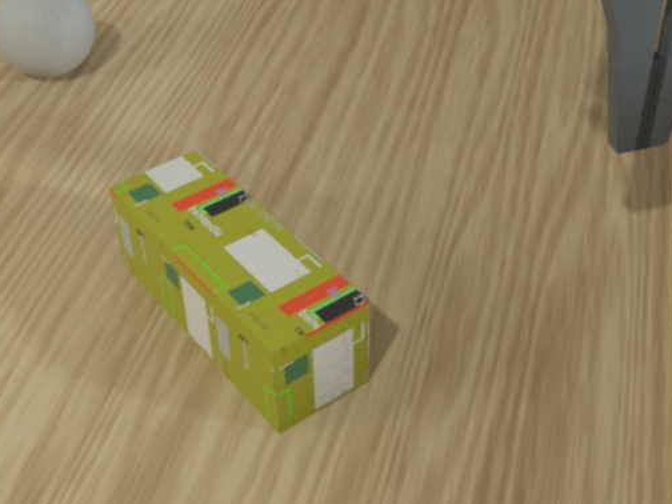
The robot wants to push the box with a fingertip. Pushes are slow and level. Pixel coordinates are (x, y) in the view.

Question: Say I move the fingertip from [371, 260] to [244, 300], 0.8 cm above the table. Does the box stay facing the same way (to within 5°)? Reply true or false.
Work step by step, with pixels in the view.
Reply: In the view, it goes mostly left.
The center of mass is at [234, 281]. Projected to the push's height, it's at [237, 303].
The push's line passes through the center of mass.
Pushing left, through the center of mass, slides it with almost no turn.
Answer: true
